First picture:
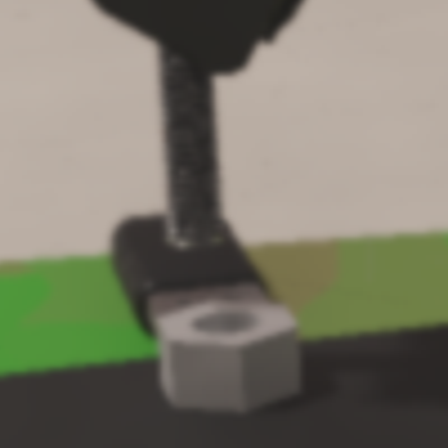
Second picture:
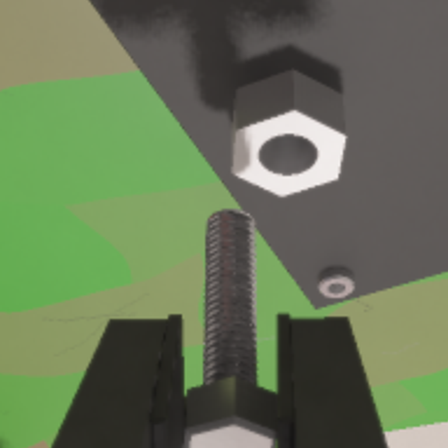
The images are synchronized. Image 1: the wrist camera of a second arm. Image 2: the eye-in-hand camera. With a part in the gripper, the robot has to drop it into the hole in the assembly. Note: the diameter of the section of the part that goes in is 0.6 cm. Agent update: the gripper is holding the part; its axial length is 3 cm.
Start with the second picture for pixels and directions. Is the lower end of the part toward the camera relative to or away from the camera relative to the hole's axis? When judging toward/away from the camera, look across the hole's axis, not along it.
Away

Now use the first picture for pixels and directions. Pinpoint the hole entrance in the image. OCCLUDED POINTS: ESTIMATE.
(227, 322)

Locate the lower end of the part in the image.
(196, 238)

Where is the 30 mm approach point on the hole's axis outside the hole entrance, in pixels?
(207, 23)

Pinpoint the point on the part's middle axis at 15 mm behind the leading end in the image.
(186, 92)

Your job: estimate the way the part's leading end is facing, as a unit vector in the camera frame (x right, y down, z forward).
[0.07, 0.93, 0.36]

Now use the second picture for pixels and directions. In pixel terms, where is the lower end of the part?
(230, 223)

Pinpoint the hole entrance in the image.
(288, 155)

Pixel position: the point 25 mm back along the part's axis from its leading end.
(230, 408)

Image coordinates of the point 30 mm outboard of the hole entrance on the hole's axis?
(296, 370)

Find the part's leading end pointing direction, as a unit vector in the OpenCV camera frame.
[-0.01, -0.72, 0.69]

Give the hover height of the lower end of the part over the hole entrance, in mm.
6.5 mm

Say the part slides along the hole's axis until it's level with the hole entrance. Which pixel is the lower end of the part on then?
(231, 181)

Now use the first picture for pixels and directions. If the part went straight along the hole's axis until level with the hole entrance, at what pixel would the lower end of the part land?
(200, 299)

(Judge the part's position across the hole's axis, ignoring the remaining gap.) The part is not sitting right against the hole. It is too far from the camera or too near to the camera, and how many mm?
Too far from the camera, by 7.9 mm.

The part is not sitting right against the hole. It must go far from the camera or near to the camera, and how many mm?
Near to the camera, by 7.9 mm.
